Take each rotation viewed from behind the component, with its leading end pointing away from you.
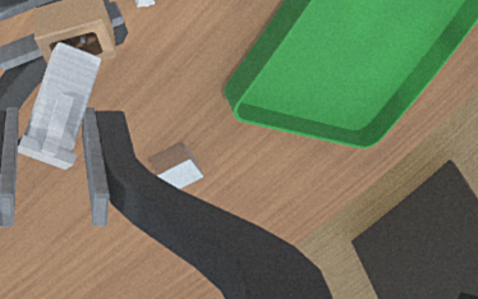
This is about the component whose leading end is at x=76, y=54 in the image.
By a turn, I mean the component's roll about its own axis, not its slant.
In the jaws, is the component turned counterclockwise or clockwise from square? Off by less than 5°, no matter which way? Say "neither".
clockwise
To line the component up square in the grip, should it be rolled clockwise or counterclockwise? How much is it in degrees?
counterclockwise, 13°
